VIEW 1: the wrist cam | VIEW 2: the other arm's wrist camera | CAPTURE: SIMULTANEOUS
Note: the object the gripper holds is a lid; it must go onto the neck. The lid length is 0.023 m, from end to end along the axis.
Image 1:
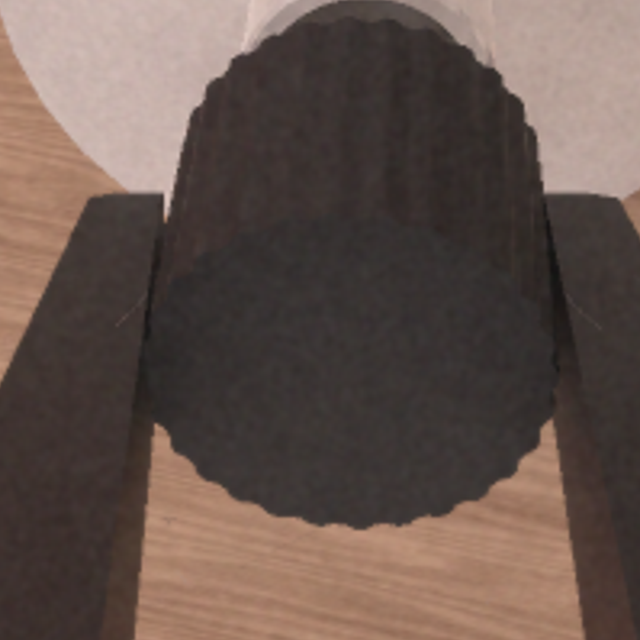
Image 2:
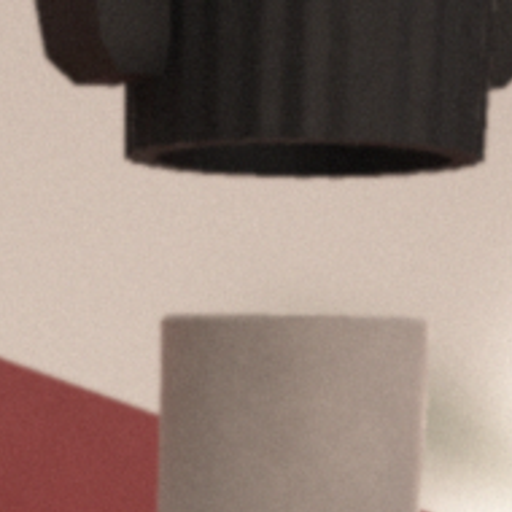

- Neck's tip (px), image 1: x=366, y=90
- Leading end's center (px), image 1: x=359, y=173
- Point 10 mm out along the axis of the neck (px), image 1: x=362, y=162
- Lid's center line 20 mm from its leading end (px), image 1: x=349, y=349
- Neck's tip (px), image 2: x=295, y=316
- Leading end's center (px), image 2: x=302, y=160
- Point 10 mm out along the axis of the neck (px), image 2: x=300, y=176
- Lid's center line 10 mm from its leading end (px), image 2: x=308, y=14
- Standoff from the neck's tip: 11 mm
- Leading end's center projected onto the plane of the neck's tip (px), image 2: x=296, y=316
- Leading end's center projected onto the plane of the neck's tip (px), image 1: x=363, y=92
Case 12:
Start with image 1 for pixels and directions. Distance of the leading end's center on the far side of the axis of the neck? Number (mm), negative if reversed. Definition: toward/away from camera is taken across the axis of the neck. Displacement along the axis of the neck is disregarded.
0
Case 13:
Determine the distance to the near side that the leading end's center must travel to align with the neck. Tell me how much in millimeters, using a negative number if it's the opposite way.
0
